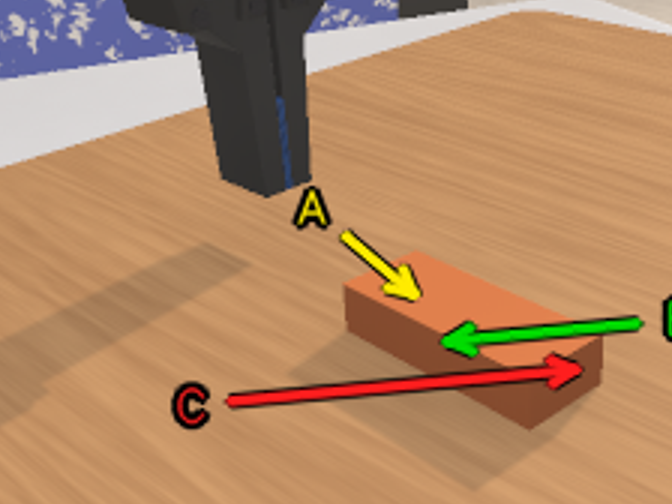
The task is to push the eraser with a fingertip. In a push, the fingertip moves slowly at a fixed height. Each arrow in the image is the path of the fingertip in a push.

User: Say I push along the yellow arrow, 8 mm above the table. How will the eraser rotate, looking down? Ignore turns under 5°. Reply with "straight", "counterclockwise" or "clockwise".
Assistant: straight
